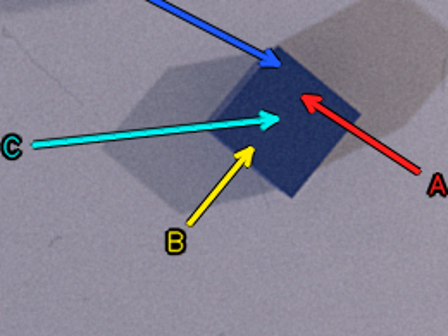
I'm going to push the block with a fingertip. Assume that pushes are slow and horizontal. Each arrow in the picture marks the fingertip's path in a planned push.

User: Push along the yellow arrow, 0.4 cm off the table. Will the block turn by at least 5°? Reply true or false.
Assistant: false
